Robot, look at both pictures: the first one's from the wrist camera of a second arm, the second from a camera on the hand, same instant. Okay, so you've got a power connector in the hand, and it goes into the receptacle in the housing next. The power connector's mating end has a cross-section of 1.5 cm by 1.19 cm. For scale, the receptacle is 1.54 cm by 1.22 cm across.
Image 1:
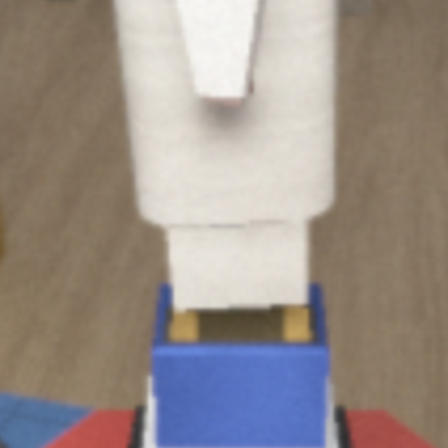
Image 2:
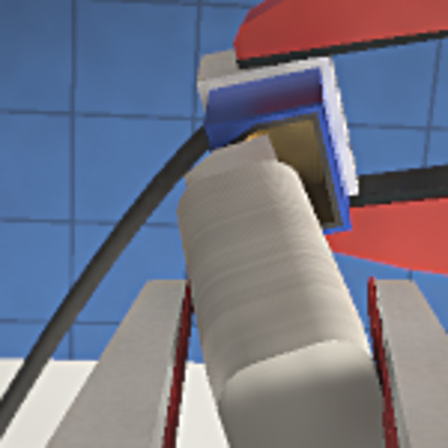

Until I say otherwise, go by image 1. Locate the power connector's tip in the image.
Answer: (239, 277)

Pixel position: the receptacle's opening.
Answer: (240, 314)

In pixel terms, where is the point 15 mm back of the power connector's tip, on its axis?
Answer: (233, 165)

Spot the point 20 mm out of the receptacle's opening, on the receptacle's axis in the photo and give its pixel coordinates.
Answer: (240, 146)

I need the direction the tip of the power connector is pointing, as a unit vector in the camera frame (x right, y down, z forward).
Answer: [0.06, 0.72, 0.70]

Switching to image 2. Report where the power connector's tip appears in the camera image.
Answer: (237, 195)

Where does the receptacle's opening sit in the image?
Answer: (279, 180)

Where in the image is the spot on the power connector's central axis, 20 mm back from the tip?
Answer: (262, 276)

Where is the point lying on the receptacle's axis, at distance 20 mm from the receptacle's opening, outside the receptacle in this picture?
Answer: (278, 258)

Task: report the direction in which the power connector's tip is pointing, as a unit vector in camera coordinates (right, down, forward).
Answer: [-0.18, -0.34, 0.92]

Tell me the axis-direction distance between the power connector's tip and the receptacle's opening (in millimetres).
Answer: 1.9

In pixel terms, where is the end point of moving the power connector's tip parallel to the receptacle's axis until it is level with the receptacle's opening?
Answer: (238, 189)

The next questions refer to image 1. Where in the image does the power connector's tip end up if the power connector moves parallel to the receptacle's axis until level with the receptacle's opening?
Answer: (239, 291)

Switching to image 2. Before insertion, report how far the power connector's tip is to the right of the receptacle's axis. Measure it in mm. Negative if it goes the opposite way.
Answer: -5.5

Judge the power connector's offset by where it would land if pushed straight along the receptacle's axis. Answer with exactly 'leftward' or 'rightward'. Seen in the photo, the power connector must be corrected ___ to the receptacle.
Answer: rightward

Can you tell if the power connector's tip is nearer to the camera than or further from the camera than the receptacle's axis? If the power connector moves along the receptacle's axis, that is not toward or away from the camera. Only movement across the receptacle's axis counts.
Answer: Further

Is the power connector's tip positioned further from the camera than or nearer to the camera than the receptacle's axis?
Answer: Further

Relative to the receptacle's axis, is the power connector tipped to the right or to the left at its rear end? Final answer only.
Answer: Right

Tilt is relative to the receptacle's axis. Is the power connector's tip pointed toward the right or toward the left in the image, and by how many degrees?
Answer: Toward the left, 10°

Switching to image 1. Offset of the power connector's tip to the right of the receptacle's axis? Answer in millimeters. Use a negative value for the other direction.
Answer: -0.1
